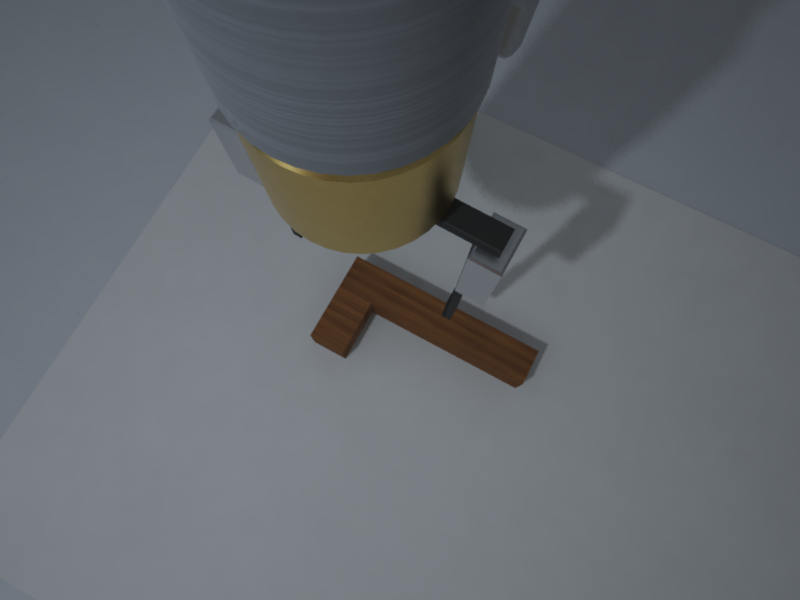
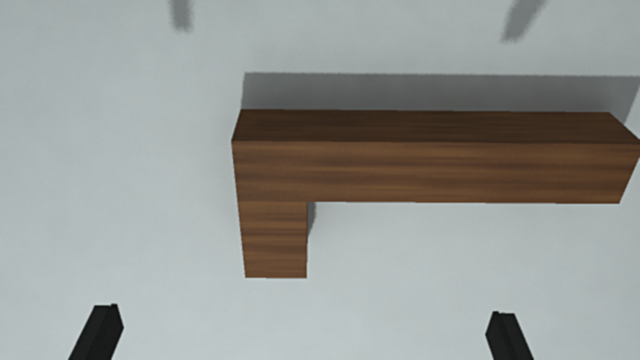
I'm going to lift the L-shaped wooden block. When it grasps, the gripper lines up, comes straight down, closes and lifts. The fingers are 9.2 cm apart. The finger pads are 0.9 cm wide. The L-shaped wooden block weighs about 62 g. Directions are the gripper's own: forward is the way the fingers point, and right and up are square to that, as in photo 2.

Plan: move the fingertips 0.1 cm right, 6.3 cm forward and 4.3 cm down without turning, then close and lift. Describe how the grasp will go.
It's held firmly, and lifts cleanly.

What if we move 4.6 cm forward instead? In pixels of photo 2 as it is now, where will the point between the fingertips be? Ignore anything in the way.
[310, 207]
